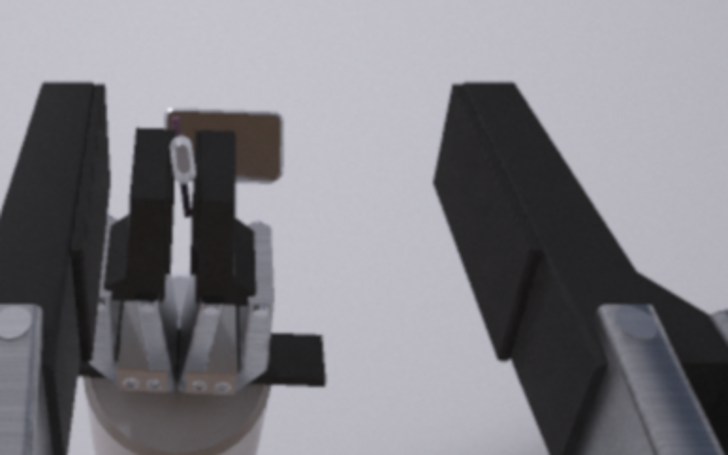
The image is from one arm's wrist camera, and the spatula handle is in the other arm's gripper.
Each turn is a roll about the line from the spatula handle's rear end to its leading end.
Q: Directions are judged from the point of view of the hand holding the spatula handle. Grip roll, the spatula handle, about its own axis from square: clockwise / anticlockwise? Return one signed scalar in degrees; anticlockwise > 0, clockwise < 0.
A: -10
